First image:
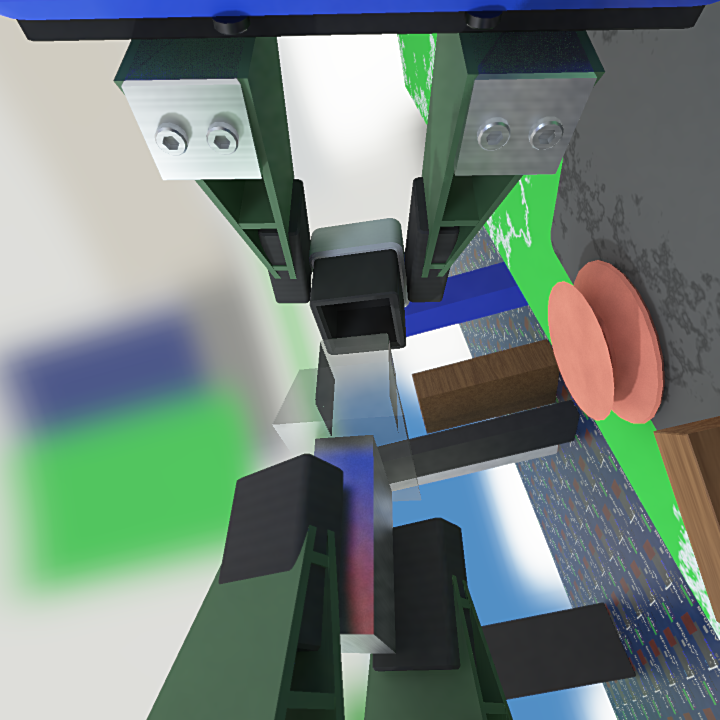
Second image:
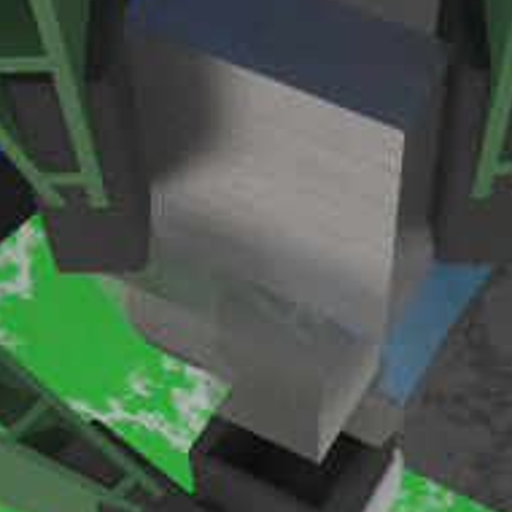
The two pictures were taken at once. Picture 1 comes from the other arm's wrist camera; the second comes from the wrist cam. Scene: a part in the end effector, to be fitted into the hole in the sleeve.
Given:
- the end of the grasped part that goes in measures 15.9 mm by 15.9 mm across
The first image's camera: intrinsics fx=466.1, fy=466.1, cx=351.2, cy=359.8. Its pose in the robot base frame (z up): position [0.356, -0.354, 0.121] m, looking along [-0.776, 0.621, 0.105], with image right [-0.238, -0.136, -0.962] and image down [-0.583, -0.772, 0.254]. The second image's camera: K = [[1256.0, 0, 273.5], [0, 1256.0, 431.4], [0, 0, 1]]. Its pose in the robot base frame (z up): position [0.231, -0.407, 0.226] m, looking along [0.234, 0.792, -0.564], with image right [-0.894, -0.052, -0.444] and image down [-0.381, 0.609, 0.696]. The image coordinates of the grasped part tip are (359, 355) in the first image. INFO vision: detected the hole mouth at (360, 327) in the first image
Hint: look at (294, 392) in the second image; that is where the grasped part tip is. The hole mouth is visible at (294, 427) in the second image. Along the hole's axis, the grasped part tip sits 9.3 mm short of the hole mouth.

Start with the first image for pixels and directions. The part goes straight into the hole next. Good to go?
Yes. It's lined up and straight, so guide it straight in.

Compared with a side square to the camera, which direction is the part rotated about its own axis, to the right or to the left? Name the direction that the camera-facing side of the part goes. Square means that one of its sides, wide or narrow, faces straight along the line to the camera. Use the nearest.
left

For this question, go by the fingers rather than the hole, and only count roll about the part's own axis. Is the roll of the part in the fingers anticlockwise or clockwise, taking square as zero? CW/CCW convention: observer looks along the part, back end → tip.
clockwise
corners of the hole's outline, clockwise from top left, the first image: (320, 308), (389, 300), (397, 344), (335, 350)
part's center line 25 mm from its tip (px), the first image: (357, 450)
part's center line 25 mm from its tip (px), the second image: (291, 276)
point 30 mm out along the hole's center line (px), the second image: (292, 299)
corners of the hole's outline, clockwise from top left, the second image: (271, 355), (379, 406), (320, 504), (208, 449)
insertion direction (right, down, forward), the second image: [0.02, 0.49, 0.87]
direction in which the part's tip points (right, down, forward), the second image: [0.02, 0.49, 0.87]
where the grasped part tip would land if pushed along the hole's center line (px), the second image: (294, 427)
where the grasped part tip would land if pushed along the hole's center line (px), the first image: (360, 327)
